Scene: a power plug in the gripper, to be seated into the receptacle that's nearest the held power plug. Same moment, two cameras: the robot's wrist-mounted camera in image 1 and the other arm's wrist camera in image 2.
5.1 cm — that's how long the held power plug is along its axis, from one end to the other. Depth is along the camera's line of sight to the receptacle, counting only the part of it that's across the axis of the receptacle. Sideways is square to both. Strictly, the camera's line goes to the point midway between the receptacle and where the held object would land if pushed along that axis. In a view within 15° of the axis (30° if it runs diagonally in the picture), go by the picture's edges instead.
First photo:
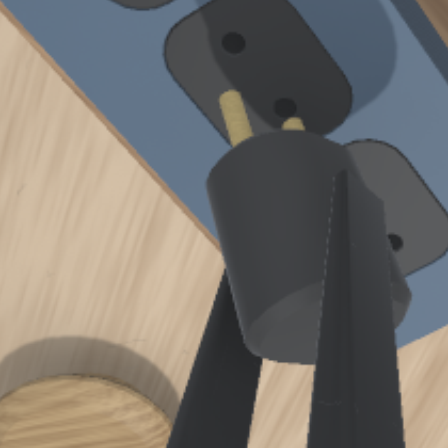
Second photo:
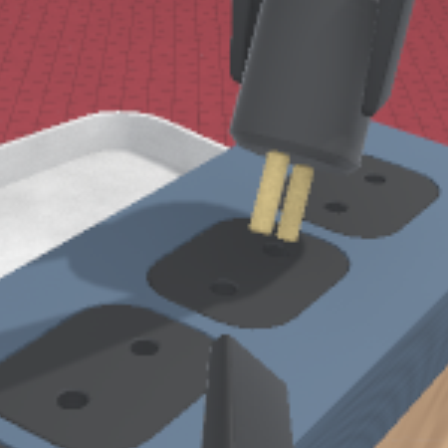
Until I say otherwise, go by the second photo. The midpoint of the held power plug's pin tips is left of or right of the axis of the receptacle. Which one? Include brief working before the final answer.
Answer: Tip at (273, 236), receptacle at (251, 268)
Gap along the axis ≈ 5.8 mm
Pushed straight in, it lands at (270, 261)
Its miss has a component of 18.4 px right
Scale that way ≈ 4.99 px/mm
Offset = 18.4 / 4.99 = 3.7 mm
=> Right
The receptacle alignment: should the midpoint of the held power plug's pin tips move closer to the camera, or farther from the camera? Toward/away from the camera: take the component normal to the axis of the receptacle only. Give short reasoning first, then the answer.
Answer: The second photo: tip at (273, 236), receptacle at (251, 268)
The first photo: tip at (261, 110), receptacle at (259, 77)
Let g be the gap along the axis, d the offset away from the second photo's camera, and s the offset to the right in the second photo
s ≈ 3.7 mm
In the second photo it looks 6.7 mm out along the axis: 0.86 g + 0.51 d = 6.7
In the first photo it looks 2.7 mm across the axis (right is positive): 0.99 d - 0.14 s = 2.7
Solving: g = 5.9 mm, d = 3.3 mm
=> Closer
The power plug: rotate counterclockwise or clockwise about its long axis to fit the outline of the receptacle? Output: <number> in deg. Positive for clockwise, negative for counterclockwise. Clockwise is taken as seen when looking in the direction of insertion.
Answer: +10
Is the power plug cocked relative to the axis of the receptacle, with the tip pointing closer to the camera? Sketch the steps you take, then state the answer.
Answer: If it were straight, the power plug would be seen about 61° from end-on
It's seen about 91° from end-on
Its tail end leans 91 - 61 = 30° farther from the camera, so its tip points closer to the camera
=> Yes
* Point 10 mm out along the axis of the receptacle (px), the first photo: (251, 100)
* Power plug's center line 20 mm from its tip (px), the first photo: (287, 185)
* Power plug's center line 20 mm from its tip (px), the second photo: (297, 139)
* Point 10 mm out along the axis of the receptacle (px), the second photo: (256, 224)
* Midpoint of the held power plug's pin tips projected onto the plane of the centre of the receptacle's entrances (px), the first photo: (266, 96)
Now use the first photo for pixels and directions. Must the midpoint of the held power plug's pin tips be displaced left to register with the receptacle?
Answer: Yes
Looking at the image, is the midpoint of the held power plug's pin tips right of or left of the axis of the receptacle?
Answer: Right
